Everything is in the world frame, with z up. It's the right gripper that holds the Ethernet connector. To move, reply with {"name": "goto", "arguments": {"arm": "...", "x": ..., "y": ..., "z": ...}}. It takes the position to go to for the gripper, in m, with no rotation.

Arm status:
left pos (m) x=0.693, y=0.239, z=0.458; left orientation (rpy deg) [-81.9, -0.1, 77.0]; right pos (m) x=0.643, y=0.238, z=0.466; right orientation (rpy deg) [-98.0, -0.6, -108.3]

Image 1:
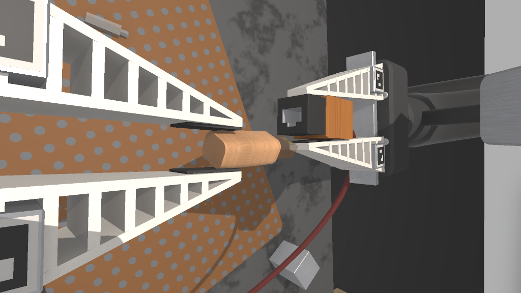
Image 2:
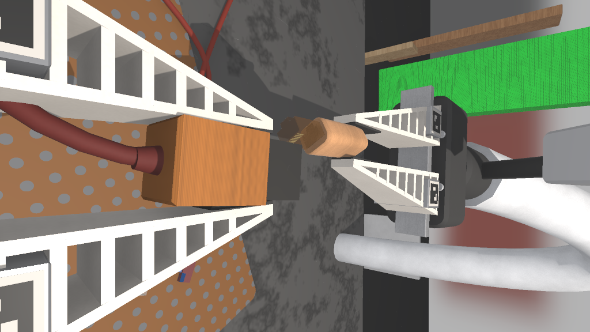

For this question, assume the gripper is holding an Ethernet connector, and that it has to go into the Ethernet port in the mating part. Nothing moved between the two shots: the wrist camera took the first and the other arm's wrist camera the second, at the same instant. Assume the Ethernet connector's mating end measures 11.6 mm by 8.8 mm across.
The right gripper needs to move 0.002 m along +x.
{"name": "goto", "arguments": {"arm": "right", "x": 0.645, "y": 0.238, "z": 0.466}}
